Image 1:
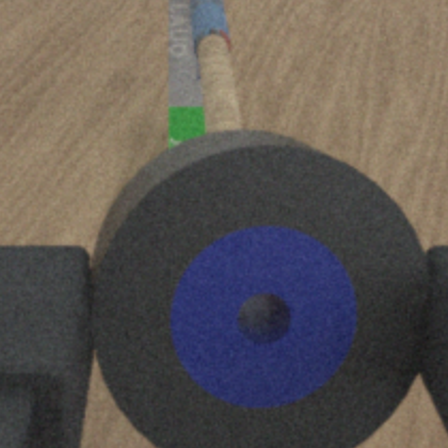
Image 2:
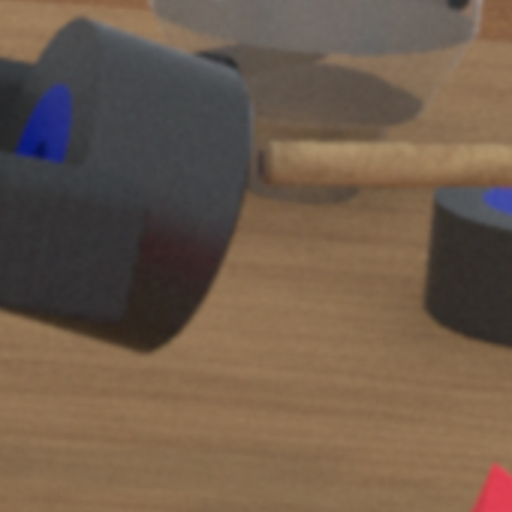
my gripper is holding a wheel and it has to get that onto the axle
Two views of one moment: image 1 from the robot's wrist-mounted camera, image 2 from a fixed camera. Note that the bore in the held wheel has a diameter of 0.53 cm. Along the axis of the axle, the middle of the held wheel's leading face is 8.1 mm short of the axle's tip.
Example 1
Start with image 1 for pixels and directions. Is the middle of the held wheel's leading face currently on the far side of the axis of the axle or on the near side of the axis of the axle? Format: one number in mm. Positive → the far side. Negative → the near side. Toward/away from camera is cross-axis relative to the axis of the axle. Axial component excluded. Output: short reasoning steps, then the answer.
Image 1: leading end at [238, 277], axle at [233, 199]
Image 2: leading end at [188, 213], axle at [260, 162]
Let g be the gap along the axis, d the offset away from image 1's camera, and s the offset to the right in image 1
s ≈ -0.7 mm
In image 1 it looks 8.9 mm out along the axis: 0.46 g + 0.89 d + 0.01 s = 8.9
In image 2 it looks 8.2 mm out along the axis: 0.97 g + 0.03 d - 0.22 s = 8.2
Solving: g = 8.1 mm, d = 5.8 mm
Answer: 5.8
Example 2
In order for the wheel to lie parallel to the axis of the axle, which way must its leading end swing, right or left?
Right
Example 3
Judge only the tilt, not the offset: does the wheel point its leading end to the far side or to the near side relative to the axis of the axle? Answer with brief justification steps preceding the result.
Leading end at [238, 277]
10 mm back along its center line: [251, 297]
If it were straight, that would be at [244, 325]
The difference has a component of 23.7 px to the near side
At about 7.84 px/mm, that's 23.7 / 7.84 = 3.0 mm
Its back end leans asin(3.0 / 10) = 17° that way, so its leading end points to the far side
Answer: Far side
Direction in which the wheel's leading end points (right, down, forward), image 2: [0.89, 0.25, 0.39]
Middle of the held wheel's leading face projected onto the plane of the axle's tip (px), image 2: [257, 213]
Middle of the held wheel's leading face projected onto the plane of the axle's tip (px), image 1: [233, 243]
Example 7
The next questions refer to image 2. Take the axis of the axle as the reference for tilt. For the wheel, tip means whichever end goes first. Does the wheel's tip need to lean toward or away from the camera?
It needs to lean toward the camera.
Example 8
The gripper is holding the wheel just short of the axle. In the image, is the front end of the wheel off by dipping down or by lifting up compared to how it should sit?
down
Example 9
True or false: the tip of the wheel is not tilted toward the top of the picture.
True
